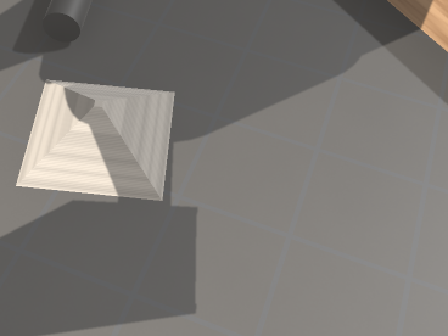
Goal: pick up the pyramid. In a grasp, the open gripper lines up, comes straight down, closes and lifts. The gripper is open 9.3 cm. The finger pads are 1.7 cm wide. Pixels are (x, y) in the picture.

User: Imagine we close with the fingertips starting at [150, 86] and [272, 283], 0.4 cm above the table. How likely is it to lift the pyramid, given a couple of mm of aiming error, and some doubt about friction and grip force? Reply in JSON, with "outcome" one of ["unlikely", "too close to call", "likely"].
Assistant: {"outcome": "unlikely"}
